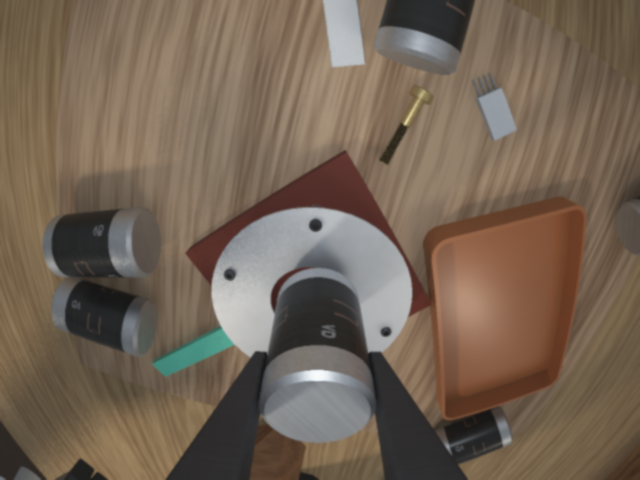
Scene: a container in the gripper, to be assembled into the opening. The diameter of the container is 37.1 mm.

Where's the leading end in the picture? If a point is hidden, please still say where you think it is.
[318, 301]

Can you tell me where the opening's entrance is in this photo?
[309, 301]

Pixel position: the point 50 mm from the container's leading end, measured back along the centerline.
[317, 381]

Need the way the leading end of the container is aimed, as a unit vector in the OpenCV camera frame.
[0.00, -0.40, 0.91]

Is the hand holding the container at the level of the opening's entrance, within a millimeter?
no

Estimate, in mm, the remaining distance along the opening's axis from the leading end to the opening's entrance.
7.1 mm

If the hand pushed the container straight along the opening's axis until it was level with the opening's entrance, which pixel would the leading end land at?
[318, 293]

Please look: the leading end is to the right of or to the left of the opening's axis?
right

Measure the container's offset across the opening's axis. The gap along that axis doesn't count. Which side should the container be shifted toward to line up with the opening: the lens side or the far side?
the far side

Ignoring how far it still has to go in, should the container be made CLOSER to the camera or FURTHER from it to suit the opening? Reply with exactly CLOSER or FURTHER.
FURTHER
